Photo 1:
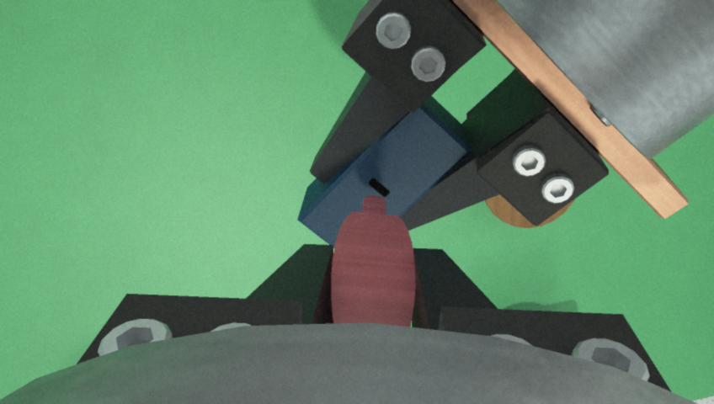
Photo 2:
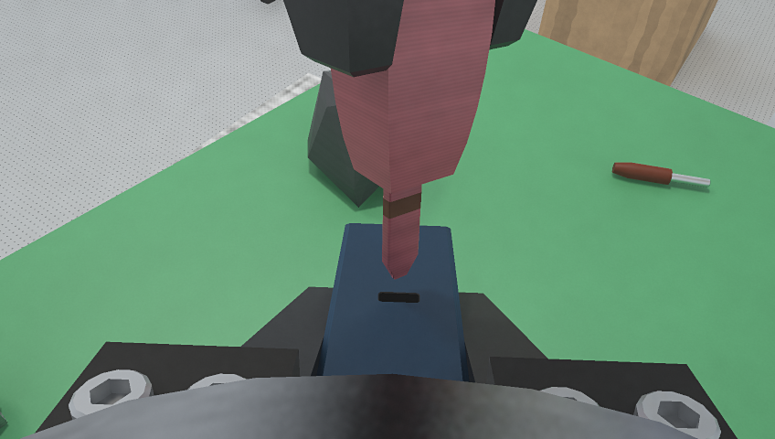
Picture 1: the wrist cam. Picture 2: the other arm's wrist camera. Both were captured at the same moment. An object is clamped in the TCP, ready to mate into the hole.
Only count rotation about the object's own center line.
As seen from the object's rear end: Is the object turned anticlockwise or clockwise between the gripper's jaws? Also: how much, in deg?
clockwise, 3°

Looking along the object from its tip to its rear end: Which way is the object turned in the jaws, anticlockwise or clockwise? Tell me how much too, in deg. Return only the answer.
anticlockwise, 3°
